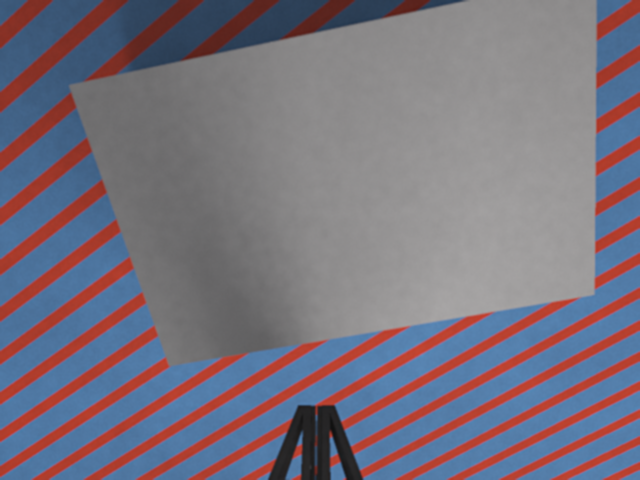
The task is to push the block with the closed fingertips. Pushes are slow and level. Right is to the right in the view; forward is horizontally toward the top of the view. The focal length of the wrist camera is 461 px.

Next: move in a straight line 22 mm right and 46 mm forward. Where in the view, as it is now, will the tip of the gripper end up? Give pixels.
[412, 244]

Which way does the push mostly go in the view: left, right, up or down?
up

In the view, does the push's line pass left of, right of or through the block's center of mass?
Right of it

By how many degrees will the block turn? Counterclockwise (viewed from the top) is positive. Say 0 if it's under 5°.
15

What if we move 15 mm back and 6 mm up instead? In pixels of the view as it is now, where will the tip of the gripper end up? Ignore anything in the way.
[316, 475]
